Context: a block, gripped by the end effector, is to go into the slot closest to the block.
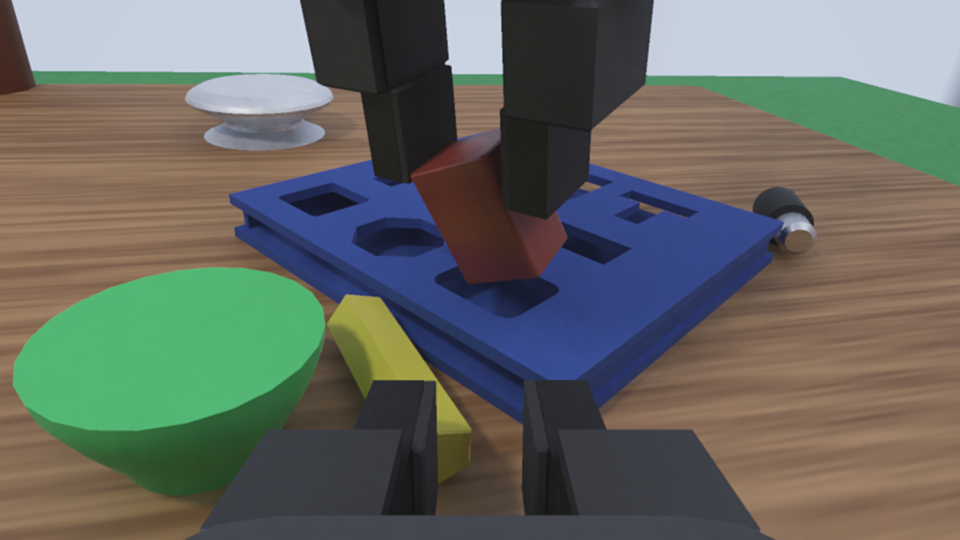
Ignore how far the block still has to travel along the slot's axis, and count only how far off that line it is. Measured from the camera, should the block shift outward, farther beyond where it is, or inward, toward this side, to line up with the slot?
Outward
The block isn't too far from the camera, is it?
No, it isn't.
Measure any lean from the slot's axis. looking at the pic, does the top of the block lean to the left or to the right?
left
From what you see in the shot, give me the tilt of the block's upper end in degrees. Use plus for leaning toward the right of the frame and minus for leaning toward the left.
-28°
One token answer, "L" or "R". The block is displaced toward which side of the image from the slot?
R
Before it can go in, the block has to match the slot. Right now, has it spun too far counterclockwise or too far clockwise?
counterclockwise
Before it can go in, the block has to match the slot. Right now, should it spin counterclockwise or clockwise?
clockwise
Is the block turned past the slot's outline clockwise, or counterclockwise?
counterclockwise
